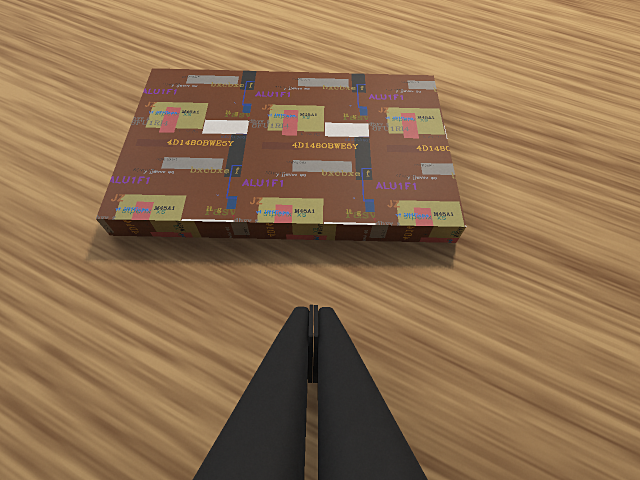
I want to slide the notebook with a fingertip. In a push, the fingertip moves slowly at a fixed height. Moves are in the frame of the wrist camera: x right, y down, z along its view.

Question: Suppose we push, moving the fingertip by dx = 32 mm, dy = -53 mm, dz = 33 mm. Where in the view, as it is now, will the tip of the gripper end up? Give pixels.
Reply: (393, 177)

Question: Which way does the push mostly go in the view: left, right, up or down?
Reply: up

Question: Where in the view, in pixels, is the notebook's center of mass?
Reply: (289, 146)

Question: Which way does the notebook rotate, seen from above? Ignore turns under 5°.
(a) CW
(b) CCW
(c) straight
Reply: b

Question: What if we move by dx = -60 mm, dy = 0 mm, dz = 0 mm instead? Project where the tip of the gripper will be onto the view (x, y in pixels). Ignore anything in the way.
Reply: (129, 325)
